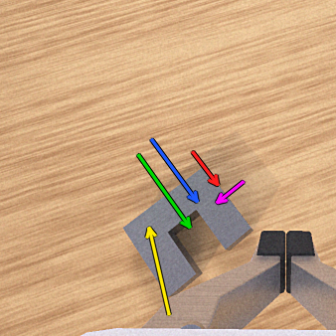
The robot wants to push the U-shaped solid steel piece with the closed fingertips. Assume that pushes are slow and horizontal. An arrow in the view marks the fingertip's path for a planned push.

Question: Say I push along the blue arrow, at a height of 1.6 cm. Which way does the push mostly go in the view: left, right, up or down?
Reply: down

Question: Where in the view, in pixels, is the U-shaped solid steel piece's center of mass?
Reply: (188, 225)

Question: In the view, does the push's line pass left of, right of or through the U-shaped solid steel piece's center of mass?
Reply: Right of it

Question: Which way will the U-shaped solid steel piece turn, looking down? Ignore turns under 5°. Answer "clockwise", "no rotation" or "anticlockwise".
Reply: clockwise
